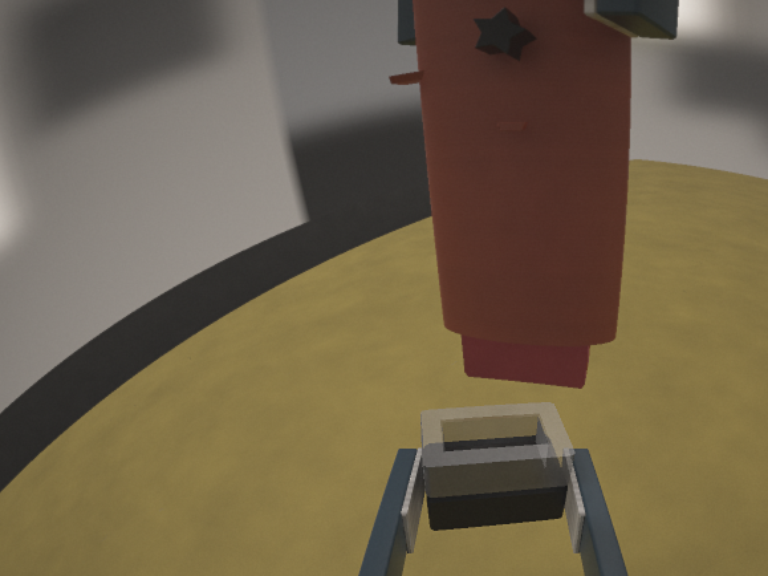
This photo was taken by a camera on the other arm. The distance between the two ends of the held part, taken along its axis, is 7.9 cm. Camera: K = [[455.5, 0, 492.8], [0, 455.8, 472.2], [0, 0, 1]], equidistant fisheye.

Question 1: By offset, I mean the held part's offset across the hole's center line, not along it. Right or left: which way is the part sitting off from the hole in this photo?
right
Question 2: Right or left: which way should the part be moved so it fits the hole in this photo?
left
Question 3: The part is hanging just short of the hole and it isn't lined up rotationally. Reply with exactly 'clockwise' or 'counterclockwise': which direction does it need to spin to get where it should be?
counterclockwise
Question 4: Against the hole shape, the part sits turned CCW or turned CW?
CW
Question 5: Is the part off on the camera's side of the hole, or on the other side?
the camera's side
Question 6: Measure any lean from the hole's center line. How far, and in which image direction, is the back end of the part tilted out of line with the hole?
4° to the left
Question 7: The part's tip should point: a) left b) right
a
